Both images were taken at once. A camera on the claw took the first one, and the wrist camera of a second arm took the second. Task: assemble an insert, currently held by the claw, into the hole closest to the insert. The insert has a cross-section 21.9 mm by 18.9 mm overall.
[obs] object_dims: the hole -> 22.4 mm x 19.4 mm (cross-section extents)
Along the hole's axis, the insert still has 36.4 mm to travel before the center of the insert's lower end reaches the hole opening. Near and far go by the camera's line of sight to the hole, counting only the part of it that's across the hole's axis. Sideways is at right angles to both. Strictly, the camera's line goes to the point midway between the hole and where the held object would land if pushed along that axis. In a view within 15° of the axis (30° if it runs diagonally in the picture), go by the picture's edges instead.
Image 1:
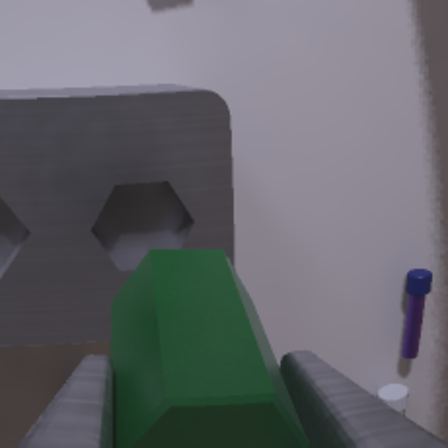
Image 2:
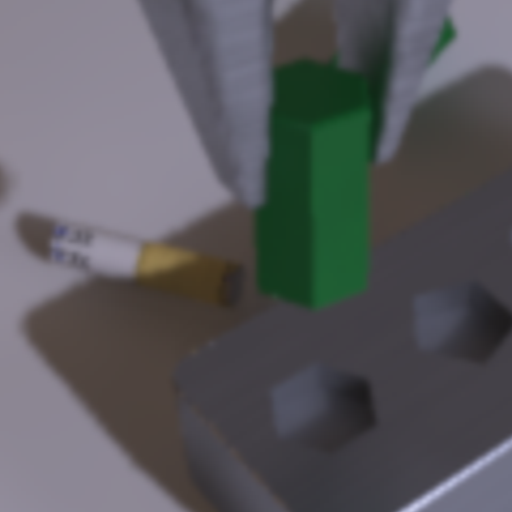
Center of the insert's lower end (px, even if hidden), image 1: [182, 299]
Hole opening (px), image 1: [143, 226]
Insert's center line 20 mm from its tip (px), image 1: [197, 377]
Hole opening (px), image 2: [323, 407]
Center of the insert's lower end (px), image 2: [311, 274]
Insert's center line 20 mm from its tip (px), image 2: [309, 175]
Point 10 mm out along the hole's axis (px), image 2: [322, 375]
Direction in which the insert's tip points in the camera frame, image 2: [-0.04, 0.68, 0.73]
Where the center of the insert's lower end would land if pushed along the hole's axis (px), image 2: [316, 401]
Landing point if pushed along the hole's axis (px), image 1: [144, 235]

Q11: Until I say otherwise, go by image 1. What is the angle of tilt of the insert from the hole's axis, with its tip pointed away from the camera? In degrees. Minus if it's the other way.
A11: -5

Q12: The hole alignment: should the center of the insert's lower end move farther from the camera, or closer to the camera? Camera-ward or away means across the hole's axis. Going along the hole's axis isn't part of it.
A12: Closer

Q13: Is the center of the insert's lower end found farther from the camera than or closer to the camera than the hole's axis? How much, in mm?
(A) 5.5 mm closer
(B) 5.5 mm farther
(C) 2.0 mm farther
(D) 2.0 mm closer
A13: C

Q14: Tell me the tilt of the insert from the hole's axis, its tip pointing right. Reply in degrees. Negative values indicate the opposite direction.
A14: 10

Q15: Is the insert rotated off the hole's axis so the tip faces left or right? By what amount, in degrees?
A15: 10° right

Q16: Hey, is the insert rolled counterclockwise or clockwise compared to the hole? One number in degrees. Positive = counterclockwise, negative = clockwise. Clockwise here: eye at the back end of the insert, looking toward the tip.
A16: -4

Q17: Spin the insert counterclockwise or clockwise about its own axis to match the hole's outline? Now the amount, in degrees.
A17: 4° counterclockwise
